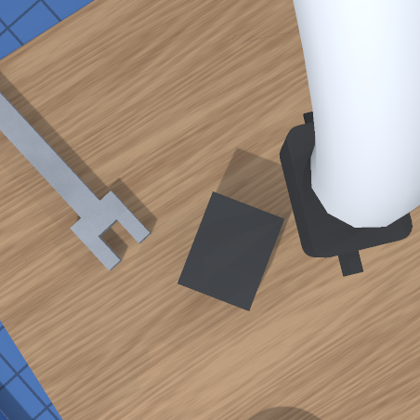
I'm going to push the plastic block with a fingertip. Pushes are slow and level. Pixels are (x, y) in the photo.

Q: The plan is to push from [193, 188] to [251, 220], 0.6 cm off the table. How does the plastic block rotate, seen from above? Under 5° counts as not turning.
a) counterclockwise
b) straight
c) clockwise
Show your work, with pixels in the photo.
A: In the photo, it goes mostly right.
The center of mass is at [231, 251].
The push's line passes above the center of mass.
Pushing right, above the center of mass, turns it clockwise.
Answer: c
